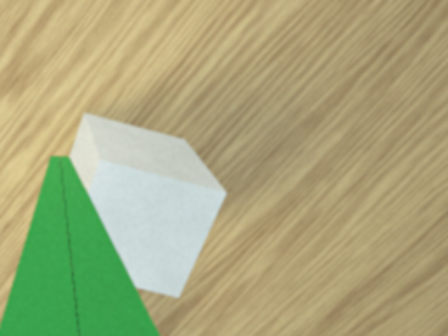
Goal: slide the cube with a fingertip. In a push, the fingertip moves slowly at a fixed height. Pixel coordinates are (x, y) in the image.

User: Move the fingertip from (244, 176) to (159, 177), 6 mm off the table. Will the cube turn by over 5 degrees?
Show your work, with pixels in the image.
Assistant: In the image, it goes mostly left.
The center of mass is at (128, 198). Projected to the push's height, it's at (119, 178).
The push's line passes through the center of mass.
Pushing left, through the center of mass, slides it with almost no turn.
Answer: No.
